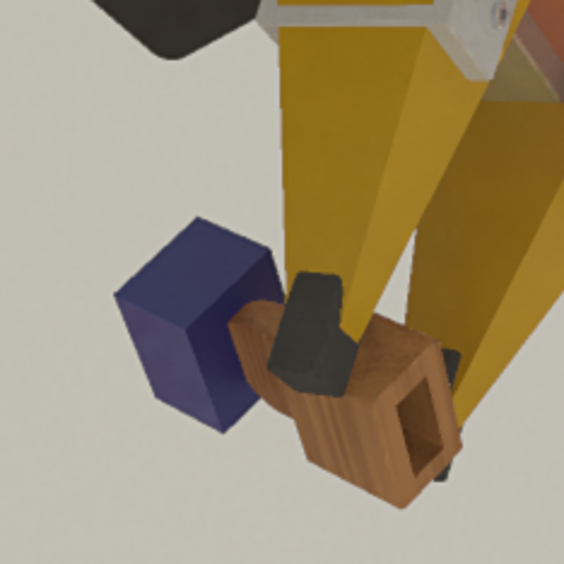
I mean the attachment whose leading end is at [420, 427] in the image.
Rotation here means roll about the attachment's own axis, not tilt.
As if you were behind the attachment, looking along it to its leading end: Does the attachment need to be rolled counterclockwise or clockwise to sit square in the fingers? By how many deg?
24 deg clockwise

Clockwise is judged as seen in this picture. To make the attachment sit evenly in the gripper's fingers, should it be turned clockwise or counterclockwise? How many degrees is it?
24 deg counterclockwise
